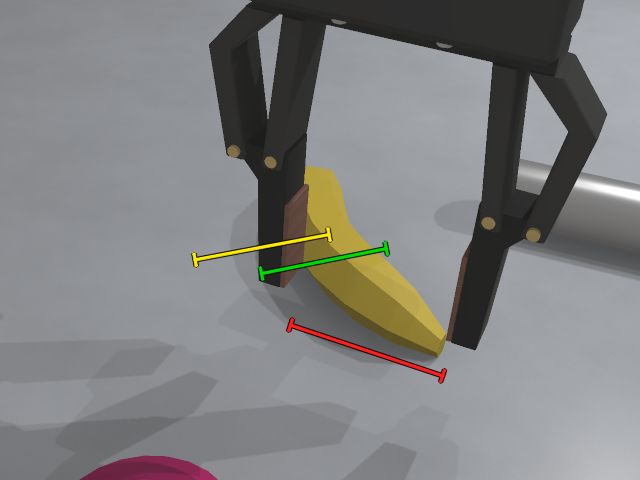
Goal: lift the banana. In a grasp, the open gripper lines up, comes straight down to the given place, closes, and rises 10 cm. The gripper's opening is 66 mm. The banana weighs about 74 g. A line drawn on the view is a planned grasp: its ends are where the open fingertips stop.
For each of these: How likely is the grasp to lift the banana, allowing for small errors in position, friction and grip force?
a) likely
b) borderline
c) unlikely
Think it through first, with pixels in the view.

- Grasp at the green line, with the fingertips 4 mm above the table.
Open fingertips: (261, 273) and (386, 248)
Way in: clear.
The fingers overlap it by 24 mm from their tips.
Width at the pads: 33 mm
Once gripped, the pads press on it about 5° from head-on.
Weight: about 74 g
Center of mass: (338, 244), 7 mm horizontally from the middle of where it's gripped
The pads can hold that.
Answer: a
